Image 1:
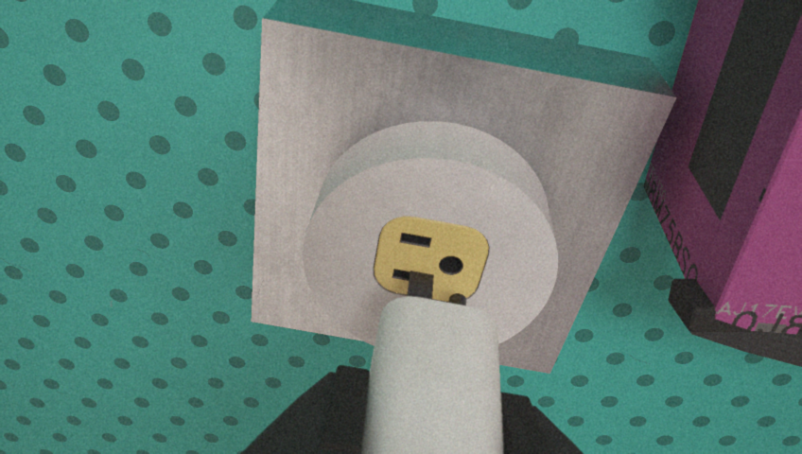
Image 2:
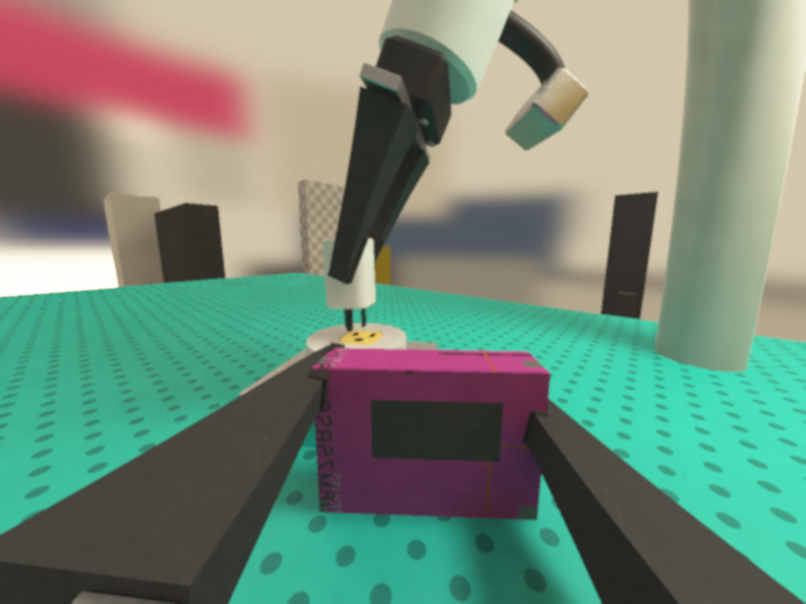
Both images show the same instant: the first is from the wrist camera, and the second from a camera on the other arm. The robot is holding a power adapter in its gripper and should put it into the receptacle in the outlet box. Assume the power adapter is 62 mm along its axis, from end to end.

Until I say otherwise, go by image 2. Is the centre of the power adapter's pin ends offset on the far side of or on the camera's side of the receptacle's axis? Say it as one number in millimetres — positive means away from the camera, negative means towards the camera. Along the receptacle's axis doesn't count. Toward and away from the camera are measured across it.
-1
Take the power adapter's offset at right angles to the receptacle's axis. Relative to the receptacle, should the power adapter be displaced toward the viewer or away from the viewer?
Away from the viewer
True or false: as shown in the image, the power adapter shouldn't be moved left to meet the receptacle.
True
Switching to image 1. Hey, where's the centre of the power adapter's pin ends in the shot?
(436, 294)
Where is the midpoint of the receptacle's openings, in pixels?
(429, 261)
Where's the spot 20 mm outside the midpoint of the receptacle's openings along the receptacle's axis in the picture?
(426, 312)
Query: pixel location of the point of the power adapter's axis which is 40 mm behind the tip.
(428, 420)
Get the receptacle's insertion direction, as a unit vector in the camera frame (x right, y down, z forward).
[0.08, -0.58, 0.81]
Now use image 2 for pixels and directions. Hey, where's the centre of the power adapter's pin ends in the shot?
(353, 328)
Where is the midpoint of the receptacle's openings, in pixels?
(361, 337)
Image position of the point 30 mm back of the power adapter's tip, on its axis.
(351, 286)
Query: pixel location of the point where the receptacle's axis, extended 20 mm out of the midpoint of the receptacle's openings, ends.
(361, 309)
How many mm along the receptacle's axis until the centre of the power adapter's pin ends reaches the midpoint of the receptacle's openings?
7 mm
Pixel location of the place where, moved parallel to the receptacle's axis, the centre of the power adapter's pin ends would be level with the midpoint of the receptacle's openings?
(353, 337)
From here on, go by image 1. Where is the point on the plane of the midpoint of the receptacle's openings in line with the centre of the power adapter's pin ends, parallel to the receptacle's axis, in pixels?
(436, 277)
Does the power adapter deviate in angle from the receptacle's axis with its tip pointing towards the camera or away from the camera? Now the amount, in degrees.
towards, 2°
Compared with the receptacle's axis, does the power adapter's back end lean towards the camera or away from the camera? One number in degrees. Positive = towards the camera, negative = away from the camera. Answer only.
-2
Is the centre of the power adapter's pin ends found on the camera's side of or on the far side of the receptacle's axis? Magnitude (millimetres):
far side, 5 mm
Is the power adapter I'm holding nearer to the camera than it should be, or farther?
It's farther than it should be.
